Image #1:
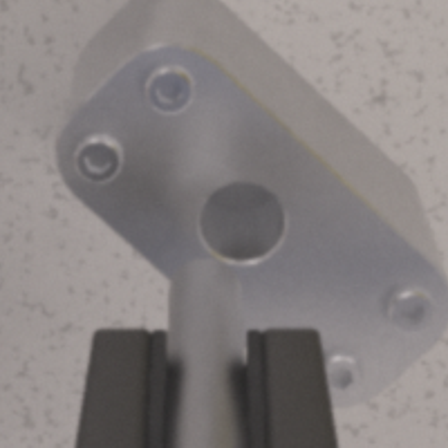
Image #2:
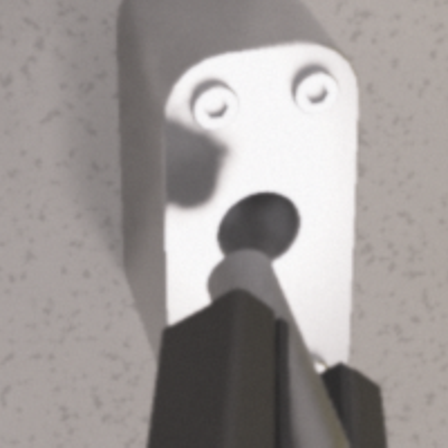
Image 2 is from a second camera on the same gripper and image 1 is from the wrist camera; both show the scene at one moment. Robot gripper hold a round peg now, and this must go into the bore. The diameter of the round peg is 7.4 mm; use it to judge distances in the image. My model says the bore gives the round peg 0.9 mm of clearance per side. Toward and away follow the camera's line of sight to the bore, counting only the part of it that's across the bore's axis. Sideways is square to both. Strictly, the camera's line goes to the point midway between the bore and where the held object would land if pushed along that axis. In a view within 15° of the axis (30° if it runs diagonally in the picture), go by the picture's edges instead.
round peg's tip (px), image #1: (204, 290)
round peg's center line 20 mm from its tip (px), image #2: (294, 421)
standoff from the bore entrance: 9.4 mm
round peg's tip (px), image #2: (240, 279)
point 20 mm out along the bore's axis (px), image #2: (319, 343)
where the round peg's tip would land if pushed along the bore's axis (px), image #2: (216, 229)

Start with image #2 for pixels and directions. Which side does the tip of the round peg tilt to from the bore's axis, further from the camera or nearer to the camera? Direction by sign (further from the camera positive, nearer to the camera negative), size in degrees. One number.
-2

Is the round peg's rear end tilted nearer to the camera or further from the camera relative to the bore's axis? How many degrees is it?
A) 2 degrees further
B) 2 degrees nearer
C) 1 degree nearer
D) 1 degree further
A

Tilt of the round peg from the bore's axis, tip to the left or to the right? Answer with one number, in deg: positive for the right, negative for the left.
+3
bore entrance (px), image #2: (259, 229)
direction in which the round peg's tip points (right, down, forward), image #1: [-0.01, -0.29, 0.96]

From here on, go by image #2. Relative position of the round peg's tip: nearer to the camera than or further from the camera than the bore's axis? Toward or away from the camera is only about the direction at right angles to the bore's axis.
nearer
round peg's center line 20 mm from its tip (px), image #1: (206, 415)
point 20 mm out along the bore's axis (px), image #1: (247, 319)
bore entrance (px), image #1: (242, 223)
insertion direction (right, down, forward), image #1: [0.00, -0.23, 0.97]

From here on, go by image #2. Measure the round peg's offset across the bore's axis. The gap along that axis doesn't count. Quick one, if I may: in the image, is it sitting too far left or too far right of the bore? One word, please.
left

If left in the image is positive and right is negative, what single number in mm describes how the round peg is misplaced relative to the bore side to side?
+4.1 mm
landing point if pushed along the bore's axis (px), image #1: (204, 246)
